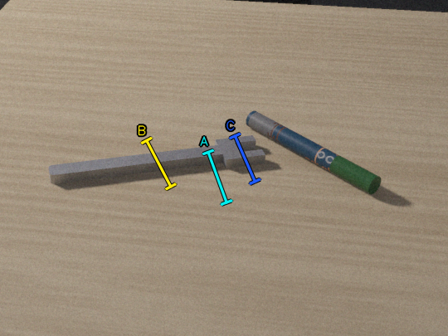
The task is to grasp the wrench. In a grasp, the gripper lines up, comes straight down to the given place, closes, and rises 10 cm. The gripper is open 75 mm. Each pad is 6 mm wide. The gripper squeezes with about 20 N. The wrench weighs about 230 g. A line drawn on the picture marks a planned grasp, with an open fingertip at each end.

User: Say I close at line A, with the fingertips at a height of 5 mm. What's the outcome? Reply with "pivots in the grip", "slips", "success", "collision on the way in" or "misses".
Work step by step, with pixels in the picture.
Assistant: Open fingertips: (208, 152) and (226, 202)
Way in: a finger hits the wrench at (203, 148).
Answer: collision on the way in
